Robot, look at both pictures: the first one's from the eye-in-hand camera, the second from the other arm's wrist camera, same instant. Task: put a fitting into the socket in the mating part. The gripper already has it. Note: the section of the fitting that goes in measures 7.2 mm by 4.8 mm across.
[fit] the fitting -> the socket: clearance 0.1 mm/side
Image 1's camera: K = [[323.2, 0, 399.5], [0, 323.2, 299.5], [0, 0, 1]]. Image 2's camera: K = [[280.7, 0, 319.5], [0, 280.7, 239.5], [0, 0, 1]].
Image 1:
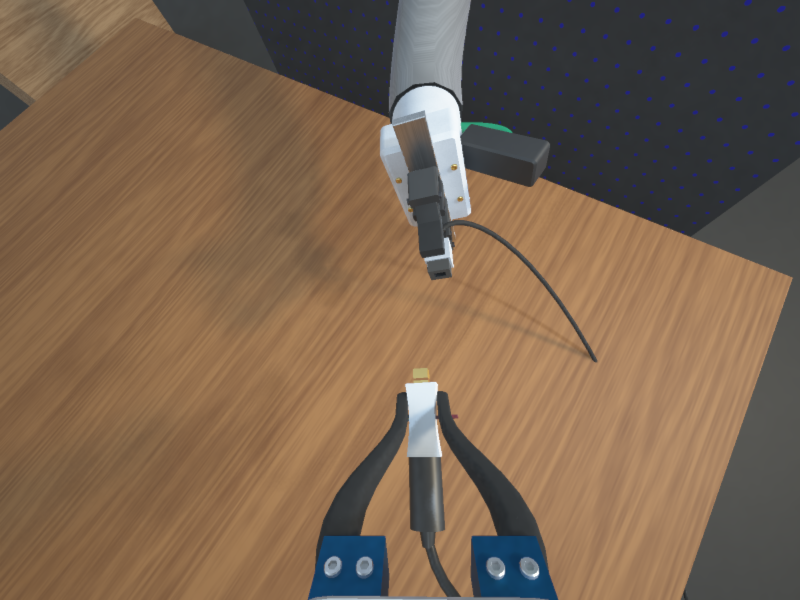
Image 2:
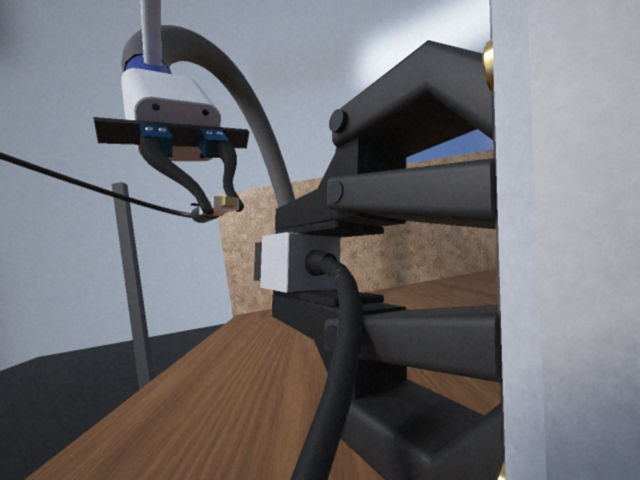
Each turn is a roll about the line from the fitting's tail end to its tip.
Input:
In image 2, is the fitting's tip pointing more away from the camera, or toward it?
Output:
Toward
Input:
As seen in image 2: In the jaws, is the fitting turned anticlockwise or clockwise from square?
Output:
Clockwise
